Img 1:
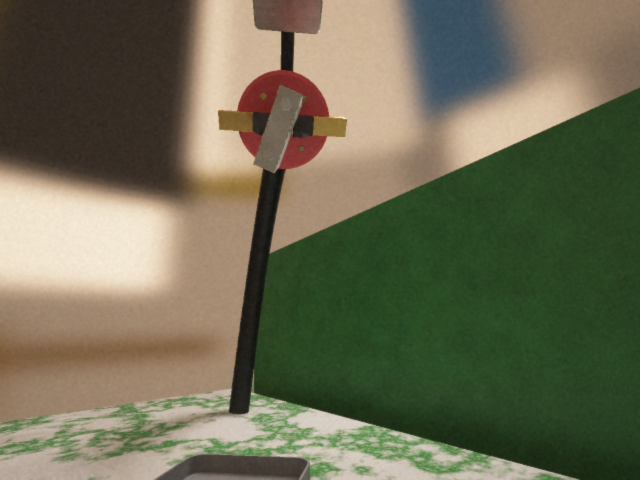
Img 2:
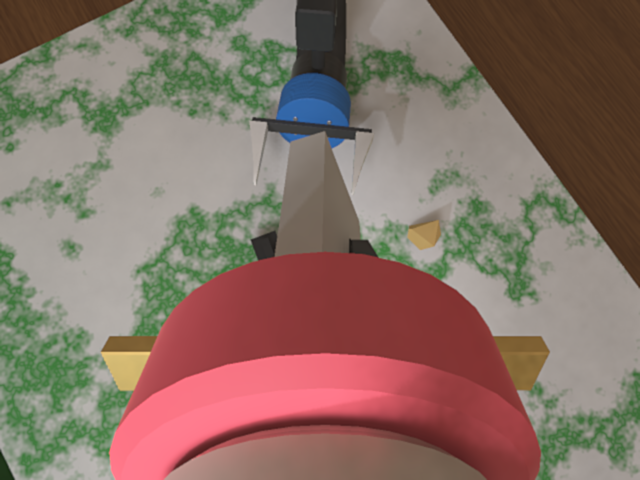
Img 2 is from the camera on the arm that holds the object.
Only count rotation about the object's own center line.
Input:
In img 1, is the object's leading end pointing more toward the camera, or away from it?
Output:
Toward
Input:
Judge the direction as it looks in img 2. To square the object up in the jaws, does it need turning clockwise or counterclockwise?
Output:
Clockwise
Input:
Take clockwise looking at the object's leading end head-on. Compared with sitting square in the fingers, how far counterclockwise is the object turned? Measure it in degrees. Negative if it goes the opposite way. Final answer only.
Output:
-19
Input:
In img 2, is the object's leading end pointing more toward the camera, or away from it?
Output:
Away
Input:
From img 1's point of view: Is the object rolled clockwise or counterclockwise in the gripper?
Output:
Clockwise
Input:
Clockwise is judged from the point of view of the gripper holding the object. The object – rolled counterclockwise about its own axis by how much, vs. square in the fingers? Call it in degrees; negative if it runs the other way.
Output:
19
